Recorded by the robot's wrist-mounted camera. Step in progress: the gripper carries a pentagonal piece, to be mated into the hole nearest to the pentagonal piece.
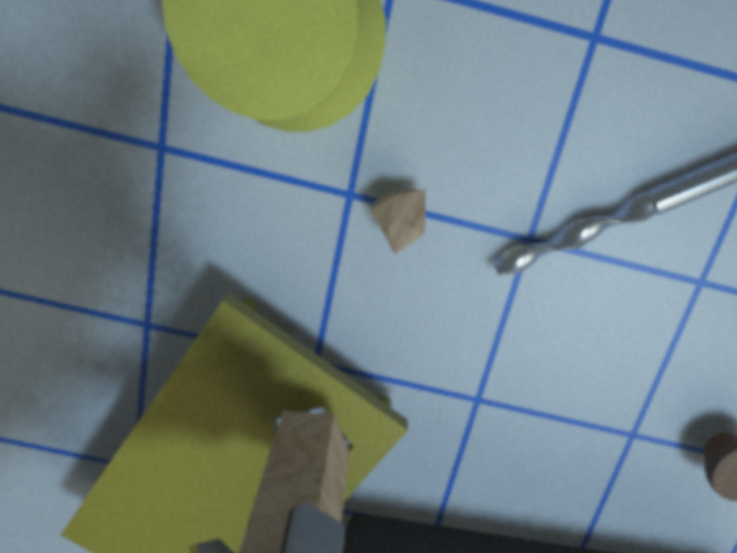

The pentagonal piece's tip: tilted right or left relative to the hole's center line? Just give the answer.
left
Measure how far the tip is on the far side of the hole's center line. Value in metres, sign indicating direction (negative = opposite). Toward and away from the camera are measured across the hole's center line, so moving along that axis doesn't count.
-0.0056
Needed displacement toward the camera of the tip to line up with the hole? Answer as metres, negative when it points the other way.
-0.0056
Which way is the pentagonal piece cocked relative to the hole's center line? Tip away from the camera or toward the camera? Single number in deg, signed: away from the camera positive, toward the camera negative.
-5
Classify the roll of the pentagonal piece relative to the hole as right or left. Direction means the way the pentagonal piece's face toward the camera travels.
right
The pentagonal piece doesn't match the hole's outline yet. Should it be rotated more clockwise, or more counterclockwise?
It should be rotated more counterclockwise.
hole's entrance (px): [309, 444]
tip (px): [309, 441]
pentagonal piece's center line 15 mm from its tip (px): [302, 475]
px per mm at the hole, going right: 3.5
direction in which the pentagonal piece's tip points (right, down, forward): [0.00, -0.49, 0.87]
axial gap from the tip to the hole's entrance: 0.0072 m
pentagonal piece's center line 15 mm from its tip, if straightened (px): [300, 470]
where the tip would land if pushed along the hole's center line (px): [313, 428]
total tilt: 5°
